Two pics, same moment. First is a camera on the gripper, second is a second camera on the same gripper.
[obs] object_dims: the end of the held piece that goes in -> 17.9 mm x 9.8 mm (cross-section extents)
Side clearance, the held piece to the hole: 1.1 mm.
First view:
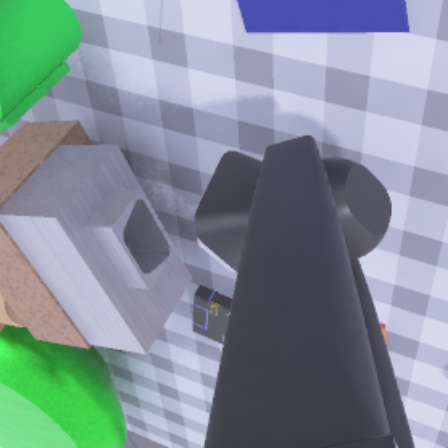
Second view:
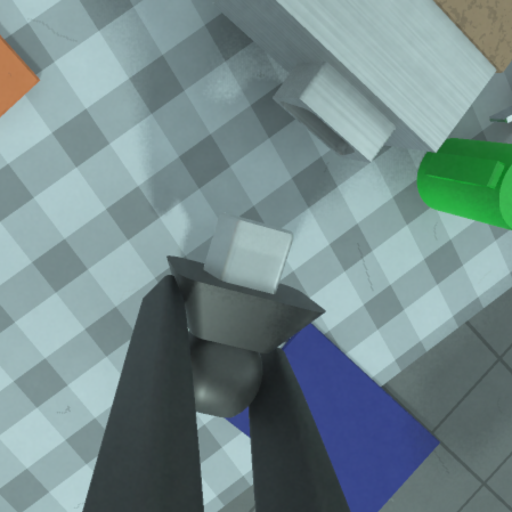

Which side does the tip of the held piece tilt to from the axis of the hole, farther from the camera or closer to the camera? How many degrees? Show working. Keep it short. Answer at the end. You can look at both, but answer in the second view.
If it were straight, the held piece would be seen about 86° from end-on
It's seen about 94° from end-on
Its rear end leans 94 - 86 = 8° farther from the camera, so its tip points closer to the camera
Answer: closer, 8 degrees
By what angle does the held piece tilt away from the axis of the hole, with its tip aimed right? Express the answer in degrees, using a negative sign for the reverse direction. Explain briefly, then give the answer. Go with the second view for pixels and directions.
Tip at (261, 224)
30 mm back along its center line: (222, 348)
If it were straight, that would be at (183, 332)
The difference has a component of 42.0 px right
At about 4.4 px/mm, that's 42.0 / 4.4 = 9.5 mm
Its rear end leans asin(9.5 / 30) = 18° that way, so its tip points left
Answer: -18
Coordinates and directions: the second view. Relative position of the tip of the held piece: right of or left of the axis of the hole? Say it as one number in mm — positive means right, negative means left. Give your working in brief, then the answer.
Tip at (261, 224), hole at (320, 129)
Gap along the axis ≈ 24.3 mm
Pushed straight in, it lands at (327, 134)
Its miss has a component of 7.8 px right
Scale that way ≈ 4.55 px/mm
Offset = 7.8 / 4.55 = 1.7 mm
Answer: 1.7
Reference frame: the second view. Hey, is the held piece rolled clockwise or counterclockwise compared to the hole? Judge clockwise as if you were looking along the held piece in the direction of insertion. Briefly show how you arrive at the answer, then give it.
Across its tip, its midline runs from (226, 214) to (296, 234)
Matched to the hole, that would run from (228, 215) to (294, 233)
So it's rolled about 8° counterclockwise
Answer: counterclockwise
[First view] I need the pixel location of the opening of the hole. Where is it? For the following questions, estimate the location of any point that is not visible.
(145, 240)
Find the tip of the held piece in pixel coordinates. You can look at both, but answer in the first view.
(221, 242)
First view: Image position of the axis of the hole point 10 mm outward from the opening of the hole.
(176, 242)
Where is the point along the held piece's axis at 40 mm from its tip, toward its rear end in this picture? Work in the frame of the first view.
(352, 204)
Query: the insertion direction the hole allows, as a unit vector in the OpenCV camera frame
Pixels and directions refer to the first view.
[-0.86, 0.01, 0.51]
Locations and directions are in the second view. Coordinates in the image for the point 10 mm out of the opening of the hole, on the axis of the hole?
(293, 167)
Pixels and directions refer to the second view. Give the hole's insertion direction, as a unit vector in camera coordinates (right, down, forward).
[0.58, -0.81, -0.06]
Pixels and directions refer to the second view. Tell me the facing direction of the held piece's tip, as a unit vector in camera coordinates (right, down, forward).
[0.28, -0.94, -0.18]
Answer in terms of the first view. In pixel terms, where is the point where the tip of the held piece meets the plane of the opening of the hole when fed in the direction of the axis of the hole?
(141, 236)
